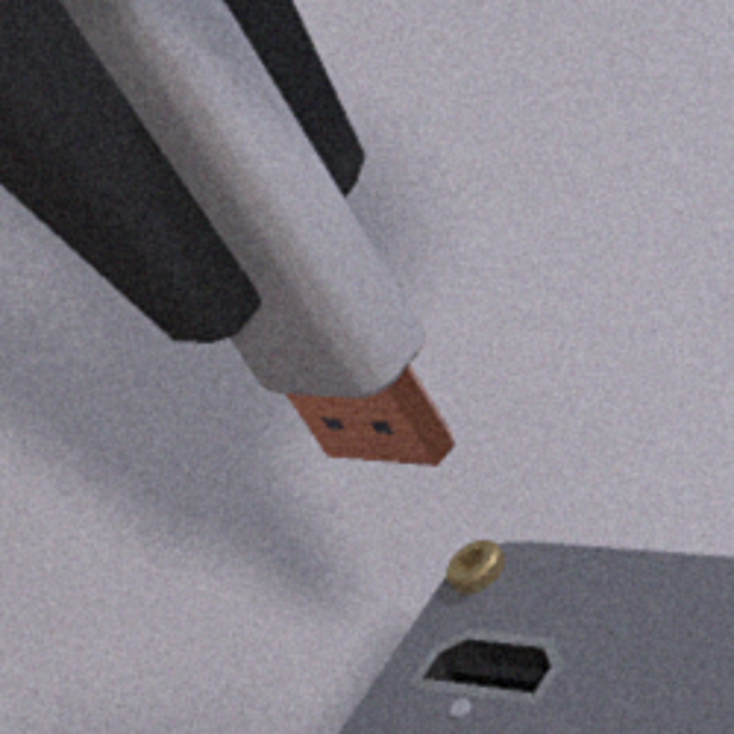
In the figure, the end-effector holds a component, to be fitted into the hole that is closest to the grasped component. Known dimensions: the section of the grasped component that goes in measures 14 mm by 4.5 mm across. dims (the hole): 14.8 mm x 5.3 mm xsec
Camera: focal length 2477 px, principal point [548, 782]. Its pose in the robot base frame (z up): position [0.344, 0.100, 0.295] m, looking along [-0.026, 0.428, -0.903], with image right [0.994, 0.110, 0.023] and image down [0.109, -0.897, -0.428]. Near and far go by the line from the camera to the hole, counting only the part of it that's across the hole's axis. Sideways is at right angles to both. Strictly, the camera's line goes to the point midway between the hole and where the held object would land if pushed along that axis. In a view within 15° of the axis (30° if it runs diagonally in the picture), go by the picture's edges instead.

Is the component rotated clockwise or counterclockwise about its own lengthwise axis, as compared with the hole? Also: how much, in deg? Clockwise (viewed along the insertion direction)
Clockwise, 2 degrees
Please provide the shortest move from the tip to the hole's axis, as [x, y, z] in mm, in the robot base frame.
[-5.2, -0.8, -3.2]
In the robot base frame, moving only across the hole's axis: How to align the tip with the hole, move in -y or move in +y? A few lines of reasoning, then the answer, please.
Move right ≈ -5.2 mm, along [0.72, 0.62, 0.30]
Move away from the camera ≈ 3.3 mm, along [-0.44, 0.75, -0.50]
y: -5.2 × 0.62 + 3.3 × 0.75 = -0.7 mm
=> -y
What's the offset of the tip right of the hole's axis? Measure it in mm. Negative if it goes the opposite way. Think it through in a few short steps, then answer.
Tip at [397, 445], hole at [491, 664]
Gap along the axis ≈ 26.5 mm
Pushed straight in, it lands at [548, 647]
Its miss has a component of 56.3 px right
Scale that way ≈ 10.86 px/mm
Offset = 56.3 / 10.86 = 5.2 mm
=> +5.2
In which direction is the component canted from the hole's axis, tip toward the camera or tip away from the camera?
Toward
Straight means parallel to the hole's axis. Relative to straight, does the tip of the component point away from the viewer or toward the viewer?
toward
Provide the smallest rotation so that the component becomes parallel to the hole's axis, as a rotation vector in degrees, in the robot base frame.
[3, -2, 3]
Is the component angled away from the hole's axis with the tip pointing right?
No
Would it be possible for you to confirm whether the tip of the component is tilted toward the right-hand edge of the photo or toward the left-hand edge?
It is tilted toward the left-hand edge.
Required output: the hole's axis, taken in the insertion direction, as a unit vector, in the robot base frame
[0.53, -0.23, -0.82]
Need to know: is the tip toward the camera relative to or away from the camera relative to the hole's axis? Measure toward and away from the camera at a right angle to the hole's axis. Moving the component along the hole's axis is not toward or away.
Toward
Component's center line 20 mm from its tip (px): [277, 258]
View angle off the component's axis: 62 degrees
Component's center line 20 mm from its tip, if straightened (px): [266, 271]
